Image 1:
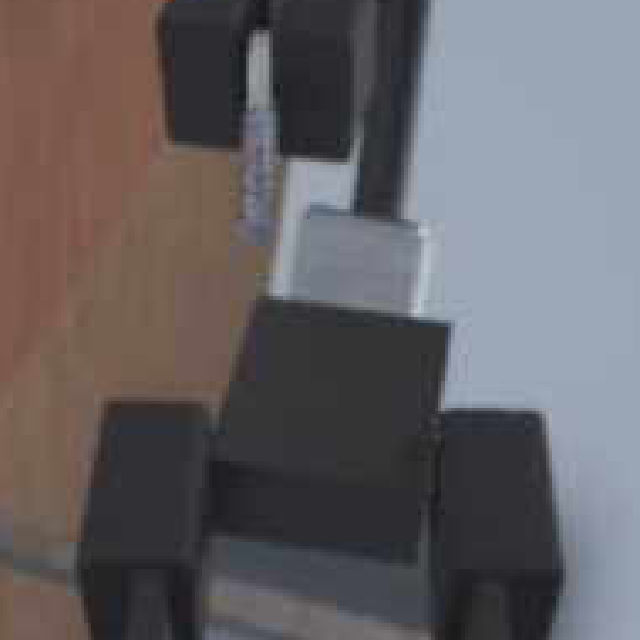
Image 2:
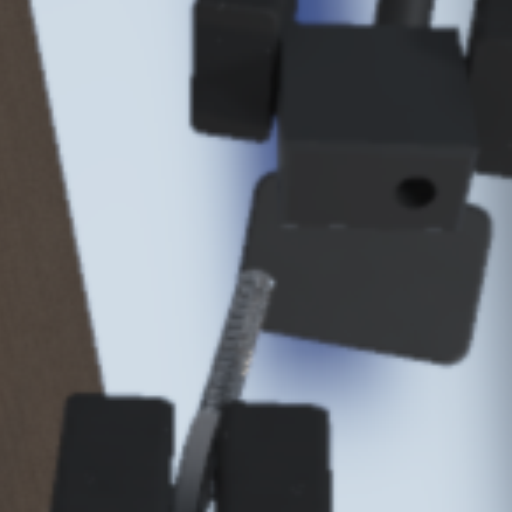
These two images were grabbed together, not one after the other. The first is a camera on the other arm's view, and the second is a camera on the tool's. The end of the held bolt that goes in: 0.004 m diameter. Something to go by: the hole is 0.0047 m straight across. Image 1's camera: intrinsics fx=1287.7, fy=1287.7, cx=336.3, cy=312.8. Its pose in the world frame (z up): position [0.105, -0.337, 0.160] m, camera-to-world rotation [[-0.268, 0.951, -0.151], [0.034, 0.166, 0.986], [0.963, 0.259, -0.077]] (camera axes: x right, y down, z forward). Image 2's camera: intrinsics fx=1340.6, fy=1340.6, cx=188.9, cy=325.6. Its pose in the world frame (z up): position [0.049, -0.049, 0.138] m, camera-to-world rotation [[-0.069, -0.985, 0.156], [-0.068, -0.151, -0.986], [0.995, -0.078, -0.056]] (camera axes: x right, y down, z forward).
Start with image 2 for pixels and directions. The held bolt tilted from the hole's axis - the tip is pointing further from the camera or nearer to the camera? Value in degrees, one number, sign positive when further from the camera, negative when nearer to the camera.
+1

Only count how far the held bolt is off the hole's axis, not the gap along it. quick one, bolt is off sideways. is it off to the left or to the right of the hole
to the left

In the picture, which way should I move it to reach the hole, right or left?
right

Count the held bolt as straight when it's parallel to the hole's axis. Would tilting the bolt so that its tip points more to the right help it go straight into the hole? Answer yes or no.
no

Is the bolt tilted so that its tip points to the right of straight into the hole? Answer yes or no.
yes

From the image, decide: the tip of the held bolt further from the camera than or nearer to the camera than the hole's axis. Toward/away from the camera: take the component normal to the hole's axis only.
Further
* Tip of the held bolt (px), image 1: [255, 233]
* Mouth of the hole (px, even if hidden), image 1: [393, 349]
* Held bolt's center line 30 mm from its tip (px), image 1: [262, 77]
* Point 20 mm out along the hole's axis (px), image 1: [418, 230]
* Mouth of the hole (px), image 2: [415, 192]
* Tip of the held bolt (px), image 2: [255, 281]
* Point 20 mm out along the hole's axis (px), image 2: [429, 322]
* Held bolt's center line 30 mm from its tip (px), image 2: [192, 493]
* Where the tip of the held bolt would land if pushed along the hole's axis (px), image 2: [256, 231]
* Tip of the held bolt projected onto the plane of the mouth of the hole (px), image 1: [238, 283]
